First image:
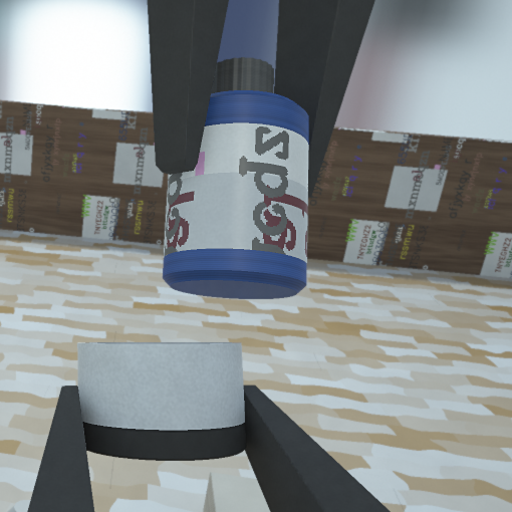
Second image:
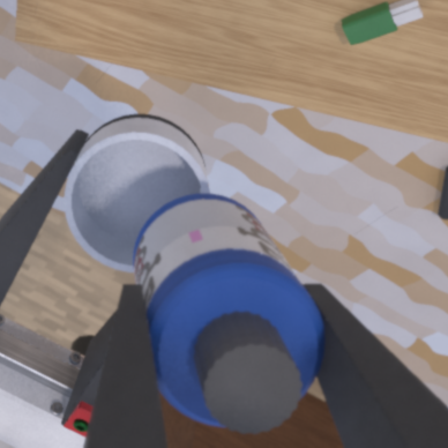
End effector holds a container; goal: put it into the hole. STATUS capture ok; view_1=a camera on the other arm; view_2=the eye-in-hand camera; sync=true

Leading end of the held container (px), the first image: [231, 290]
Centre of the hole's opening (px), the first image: [157, 342]
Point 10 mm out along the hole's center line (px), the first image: [156, 301]
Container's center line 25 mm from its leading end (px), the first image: [235, 192]
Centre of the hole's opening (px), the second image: [137, 203]
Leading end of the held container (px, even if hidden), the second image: [200, 256]
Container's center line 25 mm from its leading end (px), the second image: [218, 301]
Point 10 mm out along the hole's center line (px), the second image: [135, 216]
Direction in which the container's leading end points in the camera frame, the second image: [-0.03, -0.19, 0.98]
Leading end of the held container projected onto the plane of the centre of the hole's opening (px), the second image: [198, 237]
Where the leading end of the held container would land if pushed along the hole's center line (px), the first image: [234, 342]

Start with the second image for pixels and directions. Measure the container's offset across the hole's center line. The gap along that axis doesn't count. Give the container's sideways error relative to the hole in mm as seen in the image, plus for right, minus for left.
+16 mm

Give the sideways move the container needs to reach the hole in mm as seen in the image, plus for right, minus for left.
-16 mm

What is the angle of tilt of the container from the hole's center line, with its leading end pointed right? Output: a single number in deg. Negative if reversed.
-6

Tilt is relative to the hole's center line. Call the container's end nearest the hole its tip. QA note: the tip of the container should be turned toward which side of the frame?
Right

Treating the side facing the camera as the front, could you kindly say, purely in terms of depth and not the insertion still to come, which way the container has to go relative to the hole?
Toward the front

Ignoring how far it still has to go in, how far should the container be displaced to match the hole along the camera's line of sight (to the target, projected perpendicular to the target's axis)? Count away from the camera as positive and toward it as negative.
-9 mm

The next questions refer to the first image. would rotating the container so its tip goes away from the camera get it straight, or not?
yes
